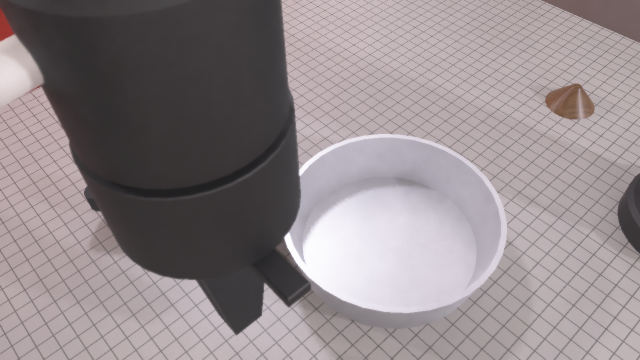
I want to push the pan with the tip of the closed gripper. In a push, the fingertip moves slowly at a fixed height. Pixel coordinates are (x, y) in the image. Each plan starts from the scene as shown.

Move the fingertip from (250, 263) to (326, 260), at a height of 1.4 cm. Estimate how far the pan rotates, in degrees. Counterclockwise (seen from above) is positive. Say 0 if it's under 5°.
14

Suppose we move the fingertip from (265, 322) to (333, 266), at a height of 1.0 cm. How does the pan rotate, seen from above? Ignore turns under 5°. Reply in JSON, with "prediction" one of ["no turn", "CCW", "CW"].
{"prediction": "no turn"}

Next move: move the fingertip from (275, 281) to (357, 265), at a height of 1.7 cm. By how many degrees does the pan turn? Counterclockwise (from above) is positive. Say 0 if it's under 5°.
23

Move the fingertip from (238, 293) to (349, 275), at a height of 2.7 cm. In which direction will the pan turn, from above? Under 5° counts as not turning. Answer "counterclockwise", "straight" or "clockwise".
counterclockwise

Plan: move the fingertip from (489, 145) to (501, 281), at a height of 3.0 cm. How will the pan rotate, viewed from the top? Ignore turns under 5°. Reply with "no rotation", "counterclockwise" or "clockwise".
clockwise

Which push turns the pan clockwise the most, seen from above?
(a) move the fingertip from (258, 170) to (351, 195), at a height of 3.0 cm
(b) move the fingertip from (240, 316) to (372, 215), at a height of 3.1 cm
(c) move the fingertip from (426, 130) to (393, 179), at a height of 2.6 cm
(a)

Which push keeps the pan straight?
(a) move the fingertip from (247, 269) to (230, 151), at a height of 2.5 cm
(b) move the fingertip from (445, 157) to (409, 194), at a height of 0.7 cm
(b)
